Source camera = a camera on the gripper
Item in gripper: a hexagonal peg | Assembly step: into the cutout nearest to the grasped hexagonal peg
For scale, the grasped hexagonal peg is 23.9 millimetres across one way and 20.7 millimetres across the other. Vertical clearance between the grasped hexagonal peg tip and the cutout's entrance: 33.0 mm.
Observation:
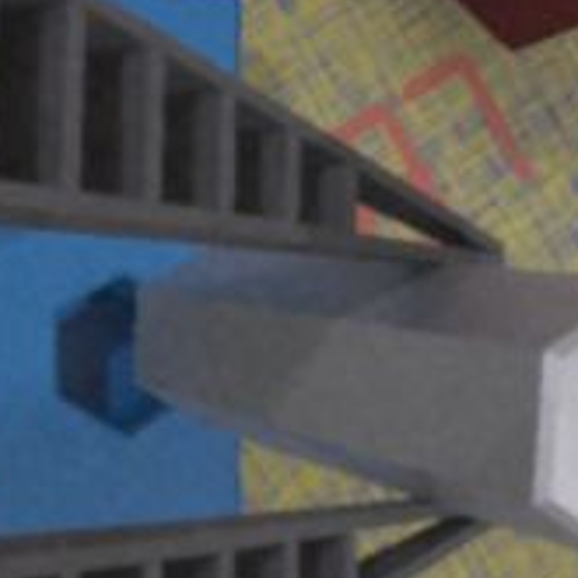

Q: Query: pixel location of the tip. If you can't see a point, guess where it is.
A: x=204, y=335
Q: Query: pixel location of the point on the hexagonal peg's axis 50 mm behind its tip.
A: x=418, y=379
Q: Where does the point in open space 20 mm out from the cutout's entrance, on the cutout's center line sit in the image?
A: x=170, y=347
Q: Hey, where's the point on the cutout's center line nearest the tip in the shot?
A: x=204, y=342
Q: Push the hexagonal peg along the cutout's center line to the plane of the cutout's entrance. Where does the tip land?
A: x=125, y=346
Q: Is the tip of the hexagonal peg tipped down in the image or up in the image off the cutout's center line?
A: Up
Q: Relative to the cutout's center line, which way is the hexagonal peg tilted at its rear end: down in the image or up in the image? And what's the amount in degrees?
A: Down, 8°
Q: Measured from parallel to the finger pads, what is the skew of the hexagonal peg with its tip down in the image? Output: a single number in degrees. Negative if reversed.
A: -7
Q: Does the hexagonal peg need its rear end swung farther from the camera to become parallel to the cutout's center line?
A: No
